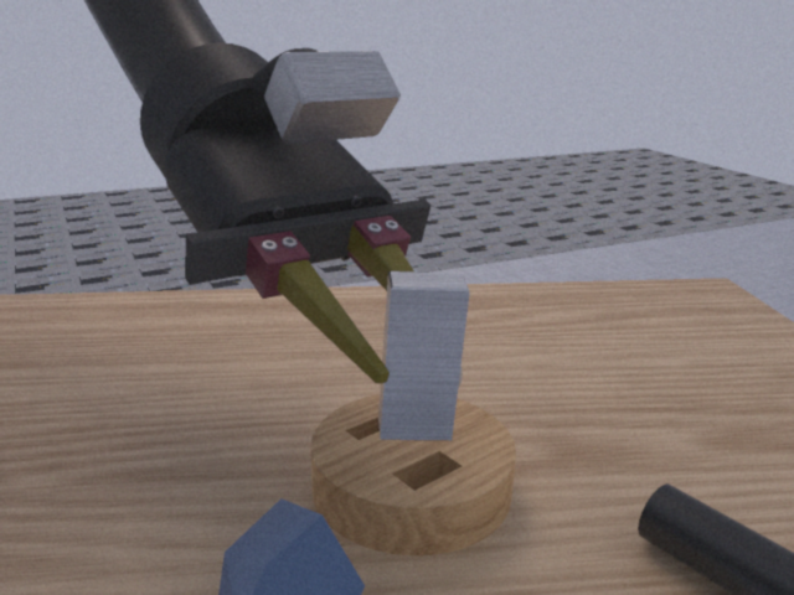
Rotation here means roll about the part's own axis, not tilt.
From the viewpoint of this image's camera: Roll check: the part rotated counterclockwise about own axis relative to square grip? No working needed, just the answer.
No
